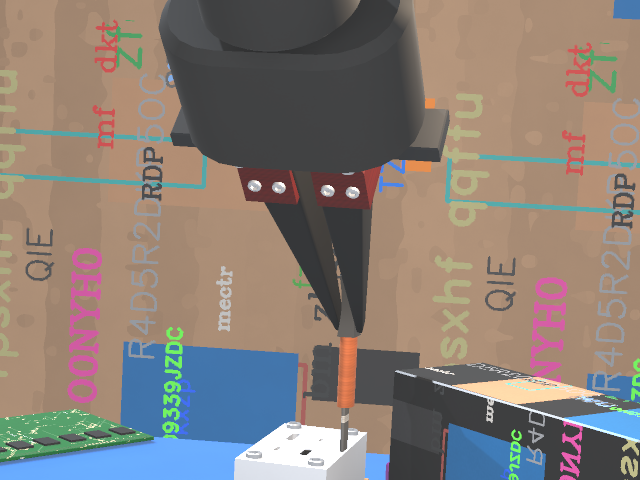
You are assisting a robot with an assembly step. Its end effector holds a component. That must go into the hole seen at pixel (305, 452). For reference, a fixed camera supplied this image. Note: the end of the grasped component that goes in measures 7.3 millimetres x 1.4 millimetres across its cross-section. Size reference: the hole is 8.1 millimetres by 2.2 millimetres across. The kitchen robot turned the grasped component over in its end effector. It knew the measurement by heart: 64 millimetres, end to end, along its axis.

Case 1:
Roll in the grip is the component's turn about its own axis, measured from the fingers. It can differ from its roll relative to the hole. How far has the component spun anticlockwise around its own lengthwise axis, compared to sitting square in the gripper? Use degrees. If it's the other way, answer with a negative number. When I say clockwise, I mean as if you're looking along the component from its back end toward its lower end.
0
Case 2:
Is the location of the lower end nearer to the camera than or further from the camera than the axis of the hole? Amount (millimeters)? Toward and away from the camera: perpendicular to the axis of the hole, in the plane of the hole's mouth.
8.2 mm nearer
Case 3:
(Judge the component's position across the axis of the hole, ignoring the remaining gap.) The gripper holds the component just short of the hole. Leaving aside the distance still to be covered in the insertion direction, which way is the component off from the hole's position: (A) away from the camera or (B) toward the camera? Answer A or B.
B
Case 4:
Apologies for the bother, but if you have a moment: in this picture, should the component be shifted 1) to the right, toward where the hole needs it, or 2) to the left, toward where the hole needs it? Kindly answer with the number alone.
2
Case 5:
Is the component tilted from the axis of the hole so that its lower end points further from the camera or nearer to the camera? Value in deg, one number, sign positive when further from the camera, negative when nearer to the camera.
-2
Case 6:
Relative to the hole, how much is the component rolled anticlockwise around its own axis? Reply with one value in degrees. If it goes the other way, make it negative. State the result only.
0
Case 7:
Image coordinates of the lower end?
[343, 450]
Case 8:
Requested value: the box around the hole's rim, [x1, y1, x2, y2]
[300, 449, 310, 454]
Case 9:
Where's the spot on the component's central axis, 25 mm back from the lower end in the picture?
[346, 382]
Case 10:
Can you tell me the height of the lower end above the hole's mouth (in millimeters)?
3.6
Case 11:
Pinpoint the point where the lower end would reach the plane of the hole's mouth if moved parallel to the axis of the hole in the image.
[342, 459]
